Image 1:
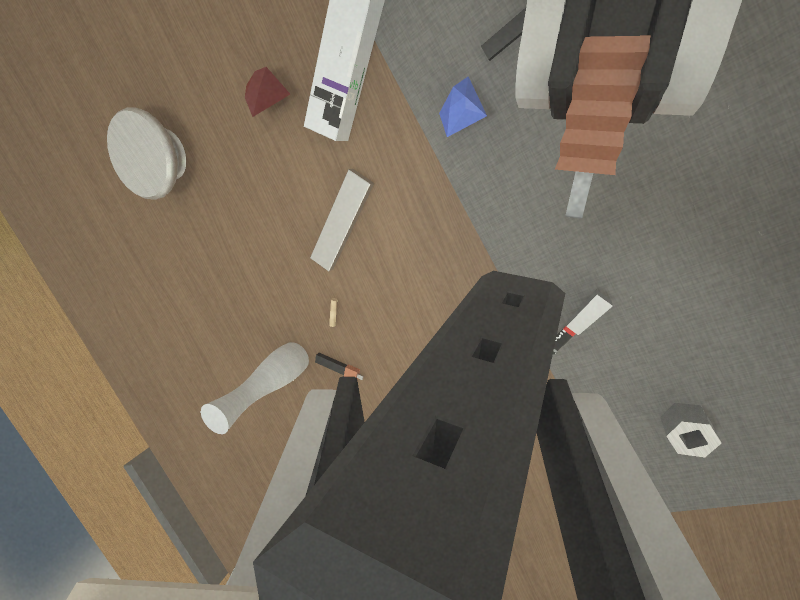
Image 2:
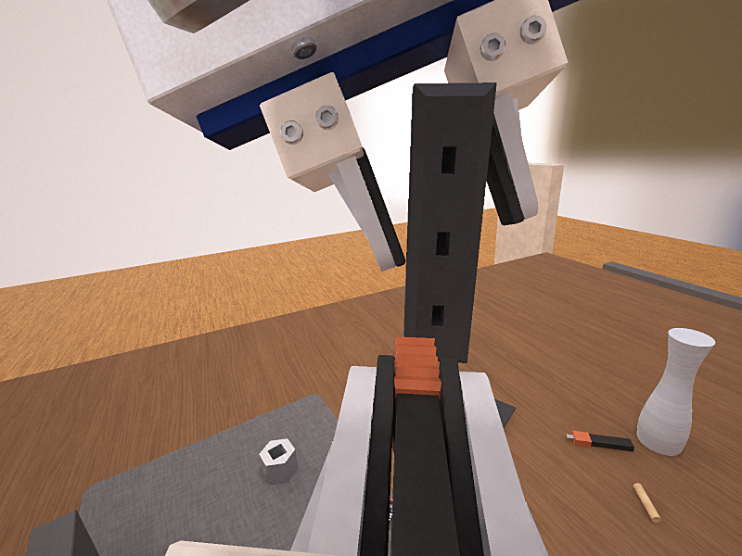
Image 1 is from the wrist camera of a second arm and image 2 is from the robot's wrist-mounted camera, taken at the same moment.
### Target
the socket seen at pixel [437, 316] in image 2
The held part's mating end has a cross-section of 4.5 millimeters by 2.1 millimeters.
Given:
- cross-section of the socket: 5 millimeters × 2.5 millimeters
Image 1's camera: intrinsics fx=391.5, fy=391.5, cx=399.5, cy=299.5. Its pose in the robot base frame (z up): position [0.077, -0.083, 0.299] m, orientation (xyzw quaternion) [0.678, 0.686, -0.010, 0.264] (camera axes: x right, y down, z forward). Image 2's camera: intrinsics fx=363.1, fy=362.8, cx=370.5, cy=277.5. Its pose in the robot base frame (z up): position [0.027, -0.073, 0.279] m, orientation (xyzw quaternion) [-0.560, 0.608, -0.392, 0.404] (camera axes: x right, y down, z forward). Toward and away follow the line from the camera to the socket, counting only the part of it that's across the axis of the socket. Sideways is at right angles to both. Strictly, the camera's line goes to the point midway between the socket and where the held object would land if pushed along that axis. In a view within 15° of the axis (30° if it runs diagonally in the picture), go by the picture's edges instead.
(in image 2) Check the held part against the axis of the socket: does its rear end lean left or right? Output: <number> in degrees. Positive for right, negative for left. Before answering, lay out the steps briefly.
Leading end at (413, 349)
30 mm back along its center line: (418, 490)
If it were straight, that would be at (418, 490)
The difference has a component of 0.0 px right
At about 8.94 px/mm, that's 0.0 / 8.94 = 0.0 mm
Its rear end leans asin(0.0 / 30) = 0° that way
Final answer: 0
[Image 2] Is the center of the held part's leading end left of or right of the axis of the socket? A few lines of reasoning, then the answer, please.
Leading end at (413, 349), socket at (437, 316)
Gap along the axis ≈ 13.7 mm
Pushed straight in, it lands at (411, 317)
Its miss has a component of 26.1 px left
Scale that way ≈ 4.51 px/mm
Offset = 26.1 / 4.51 = 5.8 mm
Final answer: left
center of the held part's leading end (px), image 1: (574, 214)
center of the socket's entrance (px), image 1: (513, 298)
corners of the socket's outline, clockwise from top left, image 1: (507, 291), (523, 294), (518, 306), (501, 302)
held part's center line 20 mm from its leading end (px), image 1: (616, 40)
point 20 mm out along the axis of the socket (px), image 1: (539, 162)
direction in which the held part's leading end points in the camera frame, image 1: [-0.05, 0.90, 0.42]
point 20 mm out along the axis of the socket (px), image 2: (447, 367)
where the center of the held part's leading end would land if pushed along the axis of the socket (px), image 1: (552, 305)
